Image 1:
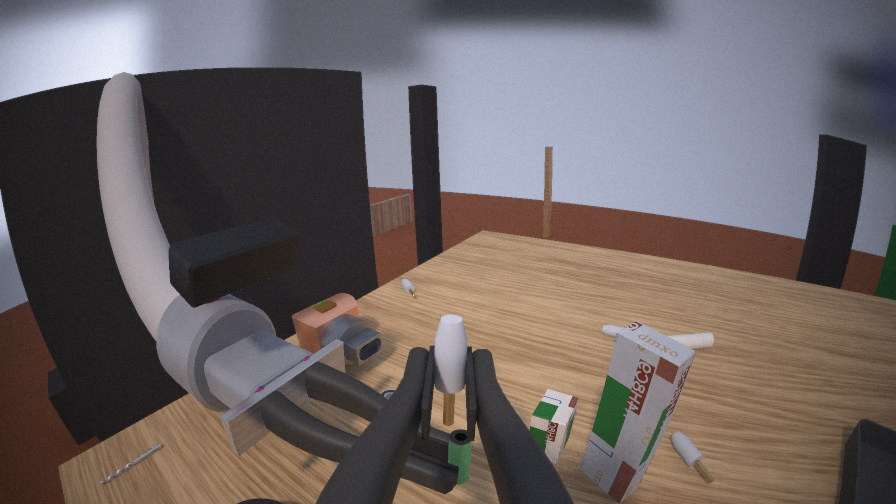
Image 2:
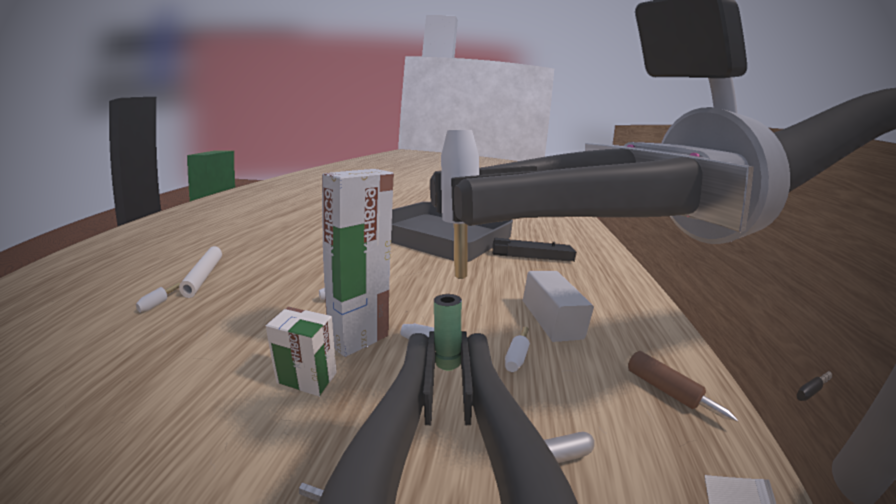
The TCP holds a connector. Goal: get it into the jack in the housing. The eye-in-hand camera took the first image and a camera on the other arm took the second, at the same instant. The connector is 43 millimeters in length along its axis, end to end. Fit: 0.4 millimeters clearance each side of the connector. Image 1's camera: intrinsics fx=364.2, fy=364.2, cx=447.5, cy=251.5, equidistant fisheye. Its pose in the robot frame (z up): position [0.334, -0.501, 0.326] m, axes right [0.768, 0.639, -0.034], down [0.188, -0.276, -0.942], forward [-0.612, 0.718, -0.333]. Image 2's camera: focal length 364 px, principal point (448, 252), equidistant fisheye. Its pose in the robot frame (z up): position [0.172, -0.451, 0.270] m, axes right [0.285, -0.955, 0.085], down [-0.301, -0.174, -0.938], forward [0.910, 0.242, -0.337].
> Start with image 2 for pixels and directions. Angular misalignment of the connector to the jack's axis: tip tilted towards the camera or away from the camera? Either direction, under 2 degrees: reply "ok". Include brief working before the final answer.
If it were straight, the connector would be seen about 67° from end-on
It's seen about 67° from end-on
Its back end leans 67 - 67 = 0°
Answer: ok

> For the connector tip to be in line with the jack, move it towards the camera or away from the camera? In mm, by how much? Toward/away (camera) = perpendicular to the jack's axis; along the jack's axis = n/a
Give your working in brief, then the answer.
Image 2: tip at (461, 277), jack at (447, 299)
Image 1: tip at (448, 423), jack at (460, 437)
Let g be the gap along the axis, d the offset away from image 2's camera, and s the offset to the right in image 2
s ≈ 4.2 mm
In image 2 it looks 6.7 mm out along the axis: 0.9 g + 0.44 d - 0.01 s = 6.7
In image 1 it looks -4.8 mm across the axis (right is positive): 0.94 d - 0.35 s = -4.8
Solving: g = 9.2 mm, d = -3.5 mm
Answer: 3.5 mm away
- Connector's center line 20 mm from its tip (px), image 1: (449, 380)
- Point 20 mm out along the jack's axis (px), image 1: (463, 397)
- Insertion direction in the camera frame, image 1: [-0.02, 0.97, 0.26]
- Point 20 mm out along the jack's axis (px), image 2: (447, 239)
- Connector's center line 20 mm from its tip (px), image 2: (460, 212)
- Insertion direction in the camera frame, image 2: [0.01, 0.95, 0.32]
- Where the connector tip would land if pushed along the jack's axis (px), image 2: (460, 304)
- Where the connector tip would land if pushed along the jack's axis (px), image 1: (447, 441)
